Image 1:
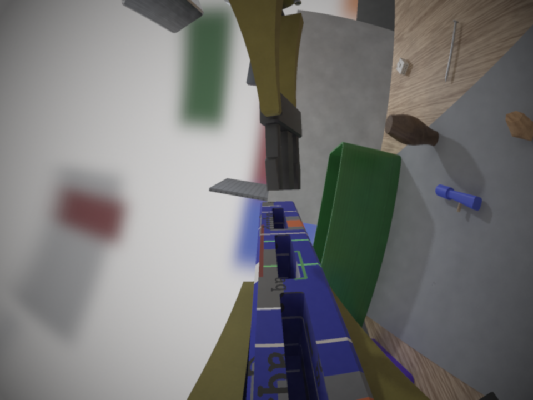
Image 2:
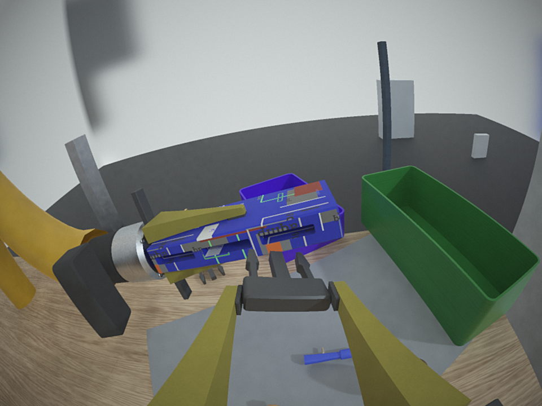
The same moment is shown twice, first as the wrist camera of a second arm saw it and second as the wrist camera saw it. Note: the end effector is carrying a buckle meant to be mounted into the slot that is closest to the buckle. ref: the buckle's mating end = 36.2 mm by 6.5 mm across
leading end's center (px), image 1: (285, 190)
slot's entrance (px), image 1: (279, 217)
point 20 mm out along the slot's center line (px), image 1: (278, 181)
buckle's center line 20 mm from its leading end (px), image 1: (284, 150)
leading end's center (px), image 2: (275, 255)
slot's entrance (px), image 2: (287, 234)
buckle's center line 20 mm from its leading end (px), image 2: (280, 273)
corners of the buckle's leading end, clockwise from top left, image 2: (248, 248), (301, 252), (300, 261), (247, 258)
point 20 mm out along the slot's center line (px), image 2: (286, 250)
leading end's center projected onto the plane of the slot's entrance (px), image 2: (276, 241)
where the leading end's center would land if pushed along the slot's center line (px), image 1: (286, 221)
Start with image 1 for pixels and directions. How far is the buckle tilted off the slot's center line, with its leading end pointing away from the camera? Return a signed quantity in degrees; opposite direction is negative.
-12
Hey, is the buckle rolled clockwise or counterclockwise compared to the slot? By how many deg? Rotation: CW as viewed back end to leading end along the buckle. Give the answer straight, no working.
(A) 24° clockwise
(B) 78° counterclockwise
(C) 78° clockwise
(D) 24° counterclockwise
A
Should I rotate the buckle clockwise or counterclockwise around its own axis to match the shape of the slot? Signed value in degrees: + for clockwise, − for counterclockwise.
-24
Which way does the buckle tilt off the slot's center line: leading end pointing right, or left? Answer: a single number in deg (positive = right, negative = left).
1
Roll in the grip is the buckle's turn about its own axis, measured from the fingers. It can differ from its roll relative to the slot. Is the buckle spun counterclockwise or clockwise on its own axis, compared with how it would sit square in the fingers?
clockwise
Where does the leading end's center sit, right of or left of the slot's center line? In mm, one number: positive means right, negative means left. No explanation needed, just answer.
3.7
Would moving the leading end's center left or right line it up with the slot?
left
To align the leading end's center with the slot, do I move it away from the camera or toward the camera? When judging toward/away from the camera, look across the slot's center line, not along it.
away
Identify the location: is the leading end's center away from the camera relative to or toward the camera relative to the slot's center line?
toward
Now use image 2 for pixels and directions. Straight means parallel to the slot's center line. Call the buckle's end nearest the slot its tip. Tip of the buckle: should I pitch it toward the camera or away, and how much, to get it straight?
Toward, 4°
